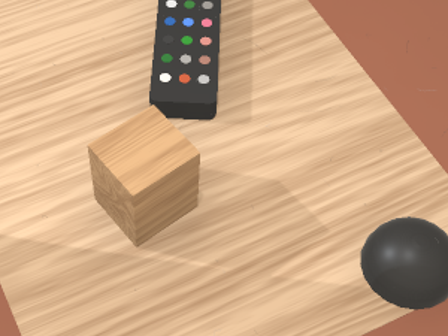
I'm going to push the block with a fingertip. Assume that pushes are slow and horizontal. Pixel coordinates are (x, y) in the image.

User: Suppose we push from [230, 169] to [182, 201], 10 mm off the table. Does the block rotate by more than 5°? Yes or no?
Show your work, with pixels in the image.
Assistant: In the image, it goes mostly left.
The center of mass is at [144, 177]. Projected to the push's height, it's at [145, 193].
The push's line passes below the center of mass.
Pushing left, below the center of mass, turns it clockwise.
Answer: Yes
